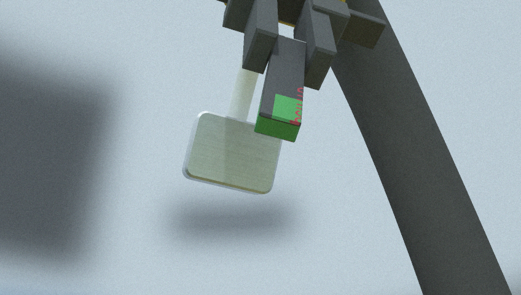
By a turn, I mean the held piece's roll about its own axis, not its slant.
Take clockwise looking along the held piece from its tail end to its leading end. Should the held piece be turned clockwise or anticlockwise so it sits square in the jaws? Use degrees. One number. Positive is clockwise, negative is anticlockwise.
-4

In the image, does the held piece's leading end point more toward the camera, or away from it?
Toward

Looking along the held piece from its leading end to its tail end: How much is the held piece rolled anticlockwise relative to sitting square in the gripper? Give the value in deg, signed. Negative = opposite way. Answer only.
4
